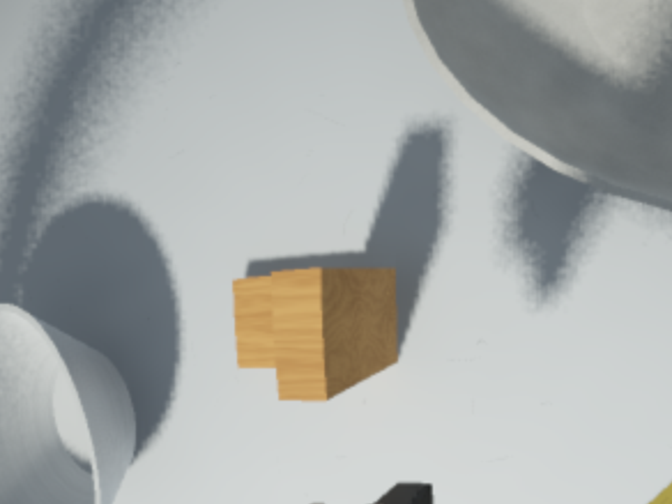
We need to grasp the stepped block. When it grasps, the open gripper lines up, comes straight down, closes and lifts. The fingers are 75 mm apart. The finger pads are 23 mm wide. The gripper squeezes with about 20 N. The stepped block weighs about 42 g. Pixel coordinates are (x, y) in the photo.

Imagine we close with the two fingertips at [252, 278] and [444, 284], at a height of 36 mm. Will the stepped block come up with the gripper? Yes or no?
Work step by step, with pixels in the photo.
Way in: clear.
The fingers overlap it by 34 mm from their tips.
Width at the pads: 17 mm
Once gripped, the pads press on it head-on.
Weight: about 42 g
Center of mass: [325, 322], 19 mm horizontally from the middle of where it's gripped
The pads can hold that.
Answer: Yes
